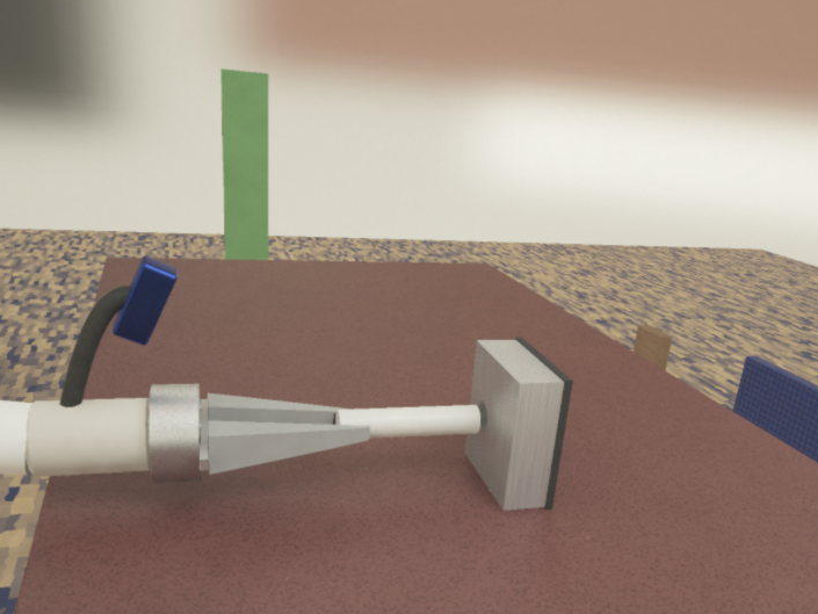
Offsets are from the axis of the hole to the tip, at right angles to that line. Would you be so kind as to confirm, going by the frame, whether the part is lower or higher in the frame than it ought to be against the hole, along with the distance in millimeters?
Lower, 2 mm
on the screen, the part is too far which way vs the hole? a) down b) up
a
